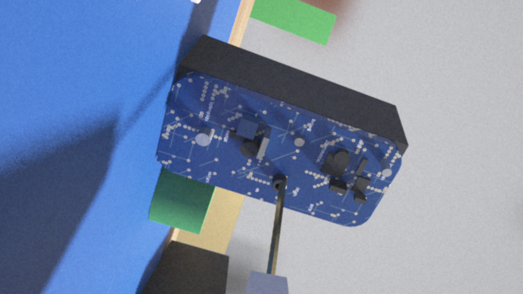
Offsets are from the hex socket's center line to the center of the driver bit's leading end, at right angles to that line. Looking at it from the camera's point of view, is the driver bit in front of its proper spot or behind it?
front
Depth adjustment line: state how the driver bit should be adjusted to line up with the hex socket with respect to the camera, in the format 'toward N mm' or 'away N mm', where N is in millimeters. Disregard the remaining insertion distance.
away 2.4 mm
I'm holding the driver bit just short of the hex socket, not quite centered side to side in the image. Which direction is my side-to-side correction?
Leftward.
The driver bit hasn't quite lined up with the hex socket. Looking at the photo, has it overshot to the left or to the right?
It has overshot to the right.
